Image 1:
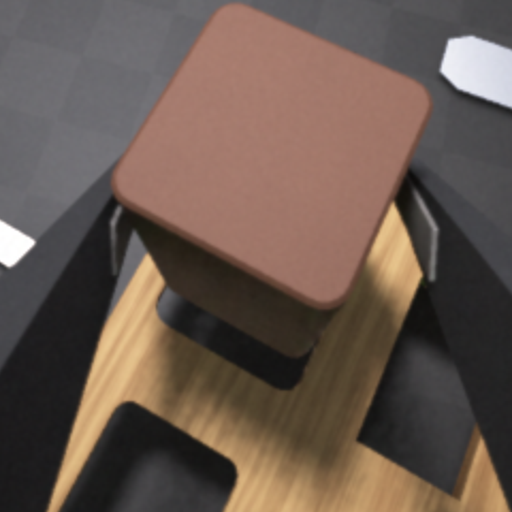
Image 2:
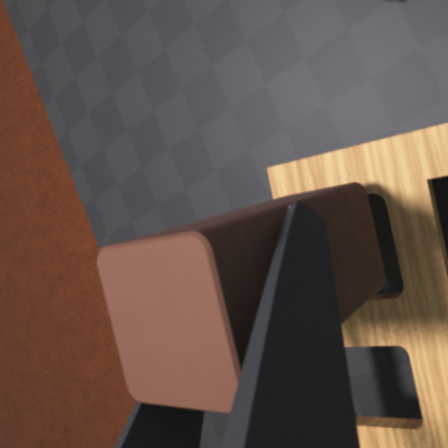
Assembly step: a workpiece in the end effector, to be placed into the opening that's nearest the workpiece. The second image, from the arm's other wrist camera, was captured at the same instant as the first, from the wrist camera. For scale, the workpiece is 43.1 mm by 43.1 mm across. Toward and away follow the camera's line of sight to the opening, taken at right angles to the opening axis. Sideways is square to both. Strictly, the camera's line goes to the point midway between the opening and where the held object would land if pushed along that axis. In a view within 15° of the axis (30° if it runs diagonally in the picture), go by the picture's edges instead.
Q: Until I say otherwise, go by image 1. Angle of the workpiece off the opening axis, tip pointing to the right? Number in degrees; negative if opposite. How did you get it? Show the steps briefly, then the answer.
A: Tip at (265, 249)
50 mm back along its center line: (270, 196)
If it were straight, that would be at (288, 199)
The difference has a component of 17.7 px to the left
At about 4.75 px/mm, that's 17.7 / 4.75 = 3.7 mm
Its tail end leans asin(3.7 / 50) = 4° that way, so its tip points to the right
=> 4

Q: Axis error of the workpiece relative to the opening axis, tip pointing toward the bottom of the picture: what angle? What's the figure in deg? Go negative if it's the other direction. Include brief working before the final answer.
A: Tip at (265, 249)
50 mm back along its center line: (270, 196)
If it were straight, that would be at (288, 199)
The difference has a component of 3.0 px toward the top of the picture
At about 4.67 px/mm, that's 3.0 / 4.67 = 0.6 mm
Its tail end leans asin(0.6 / 50) = 1° that way, so its tip points toward the bottom of the picture
=> 1

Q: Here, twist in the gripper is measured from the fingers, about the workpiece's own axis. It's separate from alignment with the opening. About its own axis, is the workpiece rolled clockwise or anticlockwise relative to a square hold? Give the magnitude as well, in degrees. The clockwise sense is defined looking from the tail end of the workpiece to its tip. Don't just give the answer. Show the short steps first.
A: Across its tip, its midline runs from (199, 214) to (335, 286)
Square in the fingers, that would run from (190, 248) to (341, 250)
So it's rolled about 27° clockwise
=> 27 deg clockwise

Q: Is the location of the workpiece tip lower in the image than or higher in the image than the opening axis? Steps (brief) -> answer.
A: Tip at (265, 249), opening at (257, 281)
Gap along the axis ≈ 8.7 mm
Pushed straight in, it lands at (262, 255)
Its miss has a component of 25.2 px toward the top of the picture
Scale that way ≈ 3.65 px/mm
Offset = 25.2 / 3.65 = 6.9 mm
=> higher
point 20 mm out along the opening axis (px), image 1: (264, 267)
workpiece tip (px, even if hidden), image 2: (330, 240)
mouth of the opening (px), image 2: (346, 250)
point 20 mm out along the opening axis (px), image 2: (325, 263)
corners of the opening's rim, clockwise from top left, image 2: (291, 208), (383, 191), (406, 297), (312, 304)
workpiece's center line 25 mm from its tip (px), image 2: (296, 257)
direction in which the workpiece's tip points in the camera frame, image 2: [0.48, -0.14, 0.86]
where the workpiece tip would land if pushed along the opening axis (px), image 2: (339, 235)
